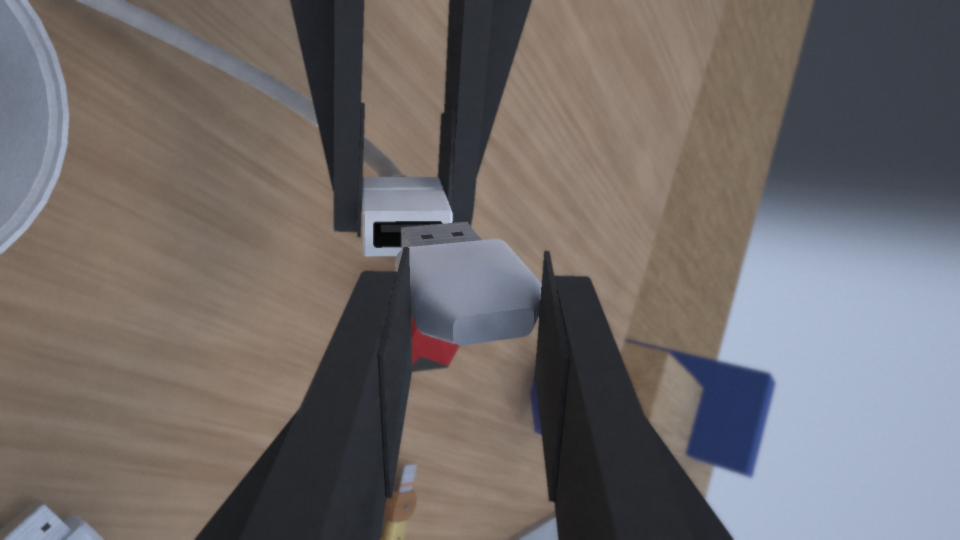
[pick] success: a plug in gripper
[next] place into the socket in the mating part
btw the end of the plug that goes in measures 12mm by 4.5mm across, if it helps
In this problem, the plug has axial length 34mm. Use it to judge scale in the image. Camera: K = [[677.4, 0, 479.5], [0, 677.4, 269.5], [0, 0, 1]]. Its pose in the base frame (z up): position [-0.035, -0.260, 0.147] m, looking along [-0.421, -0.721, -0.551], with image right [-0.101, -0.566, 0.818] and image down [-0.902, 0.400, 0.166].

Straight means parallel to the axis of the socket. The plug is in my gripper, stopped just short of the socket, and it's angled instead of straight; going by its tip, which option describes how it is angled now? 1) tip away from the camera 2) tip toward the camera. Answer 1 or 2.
2

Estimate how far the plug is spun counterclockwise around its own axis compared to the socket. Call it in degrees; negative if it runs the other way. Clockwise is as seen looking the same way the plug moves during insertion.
2

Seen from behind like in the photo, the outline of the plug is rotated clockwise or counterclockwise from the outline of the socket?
counterclockwise

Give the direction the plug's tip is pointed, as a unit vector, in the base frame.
[0.03, -0.62, -0.78]

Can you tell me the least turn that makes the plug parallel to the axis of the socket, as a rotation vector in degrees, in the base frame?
[-8, 1, -1]

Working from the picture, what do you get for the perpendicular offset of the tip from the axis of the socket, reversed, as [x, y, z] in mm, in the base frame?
[-0.7, 3.2, -3.3]

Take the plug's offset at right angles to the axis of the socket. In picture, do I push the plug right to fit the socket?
No

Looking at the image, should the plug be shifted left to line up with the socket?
Yes

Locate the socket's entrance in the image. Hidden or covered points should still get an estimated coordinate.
(408, 234)

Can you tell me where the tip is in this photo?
(434, 235)

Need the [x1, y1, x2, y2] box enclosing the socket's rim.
[372, 220, 442, 247]

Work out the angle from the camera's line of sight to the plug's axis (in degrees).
25

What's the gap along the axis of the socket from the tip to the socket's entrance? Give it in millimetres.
4.4 mm

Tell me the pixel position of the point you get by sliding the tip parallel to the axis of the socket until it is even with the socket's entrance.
(432, 227)

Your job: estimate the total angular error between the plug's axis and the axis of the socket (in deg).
8
